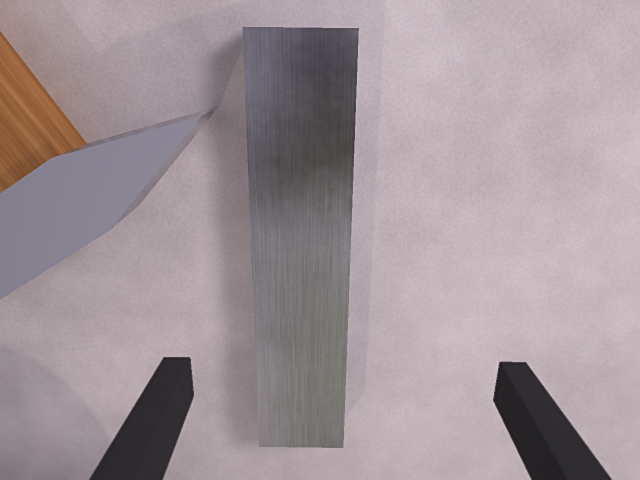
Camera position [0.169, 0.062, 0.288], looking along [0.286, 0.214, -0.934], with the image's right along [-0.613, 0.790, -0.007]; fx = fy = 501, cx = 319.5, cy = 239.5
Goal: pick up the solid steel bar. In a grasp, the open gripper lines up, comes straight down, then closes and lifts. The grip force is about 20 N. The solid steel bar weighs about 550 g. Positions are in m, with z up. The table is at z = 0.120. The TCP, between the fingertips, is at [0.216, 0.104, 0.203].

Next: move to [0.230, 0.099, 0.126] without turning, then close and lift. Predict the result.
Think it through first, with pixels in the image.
Open fingertips: [212, 264] and [387, 266]
Their height above the table: 0.006 m
Way in: clear.
The fingers overlap it by 0.008 m from their tips.
Width at the pads: 0.032 m
Once gripped, the pads press on it head-on.
Weight: about 550 g
Center of mass: [301, 262], 0.002 m horizontally from the middle of where it's gripped
The pads can hold that.
Answer: It's held firmly, and lifts cleanly.

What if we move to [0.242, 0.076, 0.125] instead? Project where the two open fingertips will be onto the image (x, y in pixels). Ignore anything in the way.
[139, 251] and [315, 254]
